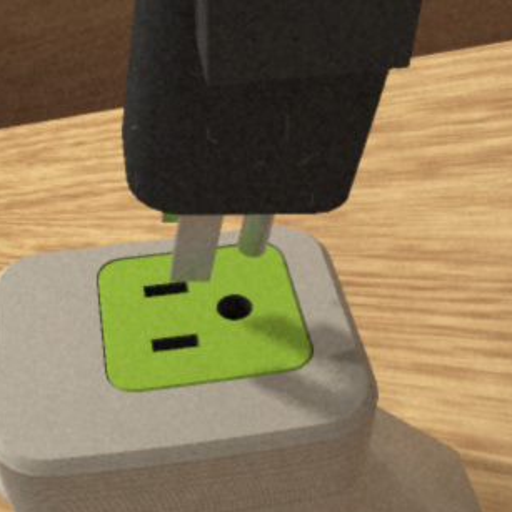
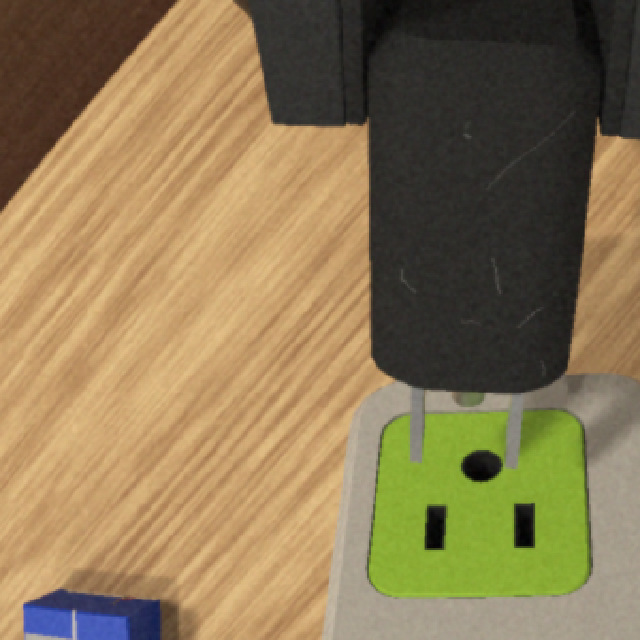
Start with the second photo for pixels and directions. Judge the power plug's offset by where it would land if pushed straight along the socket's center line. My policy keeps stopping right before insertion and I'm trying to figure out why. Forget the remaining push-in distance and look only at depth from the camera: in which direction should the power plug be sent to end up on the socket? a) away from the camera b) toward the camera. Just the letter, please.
b
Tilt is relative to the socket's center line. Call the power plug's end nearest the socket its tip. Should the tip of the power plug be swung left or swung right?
It should be swung right.
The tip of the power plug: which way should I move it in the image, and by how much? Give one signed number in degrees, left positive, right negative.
-7°
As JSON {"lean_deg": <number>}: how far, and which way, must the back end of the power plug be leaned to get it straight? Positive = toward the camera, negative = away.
{"lean_deg": 8}
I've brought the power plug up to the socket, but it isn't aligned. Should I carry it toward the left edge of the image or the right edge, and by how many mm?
The right edge, 1.0 mm
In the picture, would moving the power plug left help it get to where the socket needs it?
No
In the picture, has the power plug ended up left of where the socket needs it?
Yes
